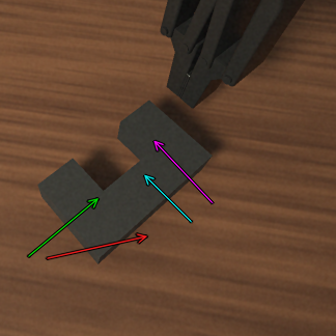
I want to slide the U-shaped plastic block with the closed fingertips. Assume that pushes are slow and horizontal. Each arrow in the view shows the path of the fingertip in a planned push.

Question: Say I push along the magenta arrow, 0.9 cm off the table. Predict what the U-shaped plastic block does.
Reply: It slides, and turns counterclockwise by about 40° (seen from above).
